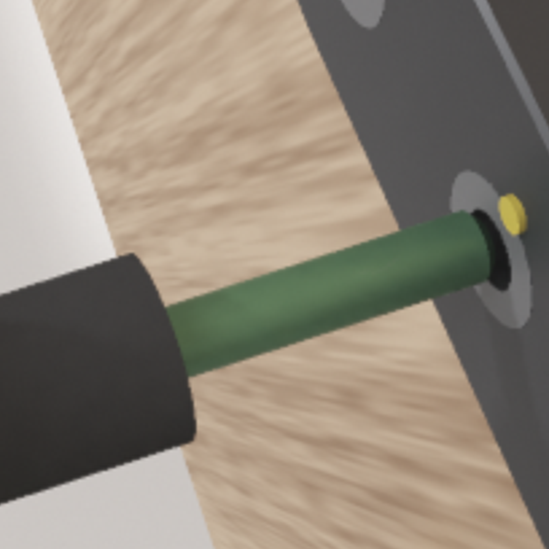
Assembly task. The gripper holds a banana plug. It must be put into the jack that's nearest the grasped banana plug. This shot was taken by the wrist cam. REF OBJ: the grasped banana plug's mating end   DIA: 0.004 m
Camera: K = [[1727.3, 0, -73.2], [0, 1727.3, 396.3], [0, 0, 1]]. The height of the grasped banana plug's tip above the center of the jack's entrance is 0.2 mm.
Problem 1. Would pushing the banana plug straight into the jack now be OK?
Yes. It's lined up and straight, so push it straight in.

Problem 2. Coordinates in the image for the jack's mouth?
(490, 249)

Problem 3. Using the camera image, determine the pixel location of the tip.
(482, 243)

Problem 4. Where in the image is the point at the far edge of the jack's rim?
(475, 254)

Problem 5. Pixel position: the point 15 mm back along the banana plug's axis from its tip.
(214, 330)

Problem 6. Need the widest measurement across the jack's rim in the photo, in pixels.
87

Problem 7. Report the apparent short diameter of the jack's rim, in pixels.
32

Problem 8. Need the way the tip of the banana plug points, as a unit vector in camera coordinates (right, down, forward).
[0.95, -0.31, 0.04]

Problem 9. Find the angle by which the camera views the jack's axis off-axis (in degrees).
70

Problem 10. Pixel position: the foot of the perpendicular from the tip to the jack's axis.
(487, 251)

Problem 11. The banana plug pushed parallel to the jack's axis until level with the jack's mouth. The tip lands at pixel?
(485, 242)
